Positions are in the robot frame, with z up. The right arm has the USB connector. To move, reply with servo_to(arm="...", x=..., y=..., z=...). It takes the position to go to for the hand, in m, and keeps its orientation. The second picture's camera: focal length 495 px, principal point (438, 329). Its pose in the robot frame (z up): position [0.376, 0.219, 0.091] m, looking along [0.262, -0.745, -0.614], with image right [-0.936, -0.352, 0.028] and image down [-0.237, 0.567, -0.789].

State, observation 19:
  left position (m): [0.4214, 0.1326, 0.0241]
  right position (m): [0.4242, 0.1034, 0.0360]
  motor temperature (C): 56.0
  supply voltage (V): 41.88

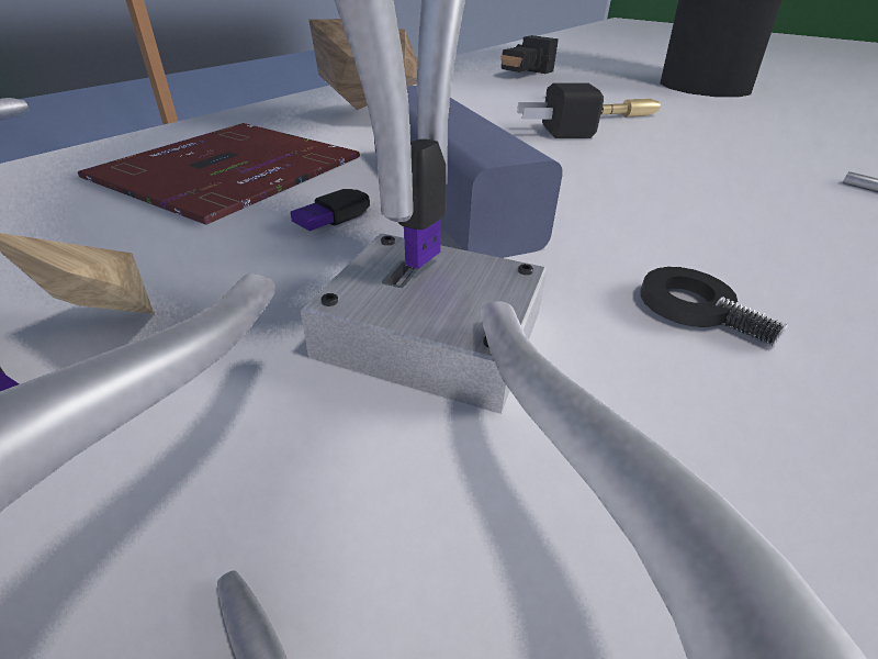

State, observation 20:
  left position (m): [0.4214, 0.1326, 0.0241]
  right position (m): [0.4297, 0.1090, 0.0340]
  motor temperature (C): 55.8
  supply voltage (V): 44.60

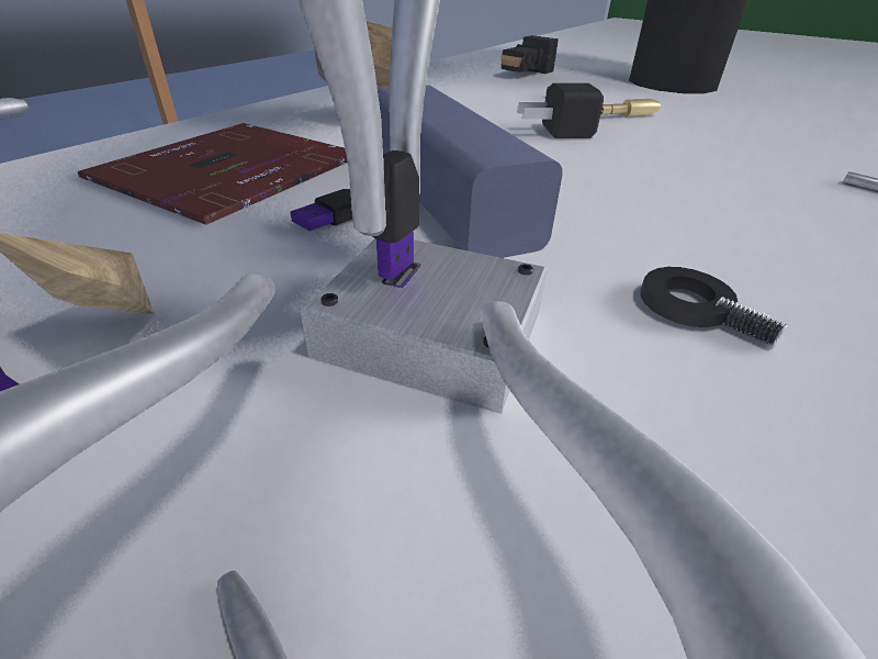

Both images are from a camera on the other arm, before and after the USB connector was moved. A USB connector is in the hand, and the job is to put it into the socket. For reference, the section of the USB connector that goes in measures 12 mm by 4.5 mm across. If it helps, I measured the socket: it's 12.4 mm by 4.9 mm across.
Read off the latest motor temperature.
55.8 C
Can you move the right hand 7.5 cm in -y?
servo_to(arm="right", x=0.4297, y=0.0340, z=0.0340)
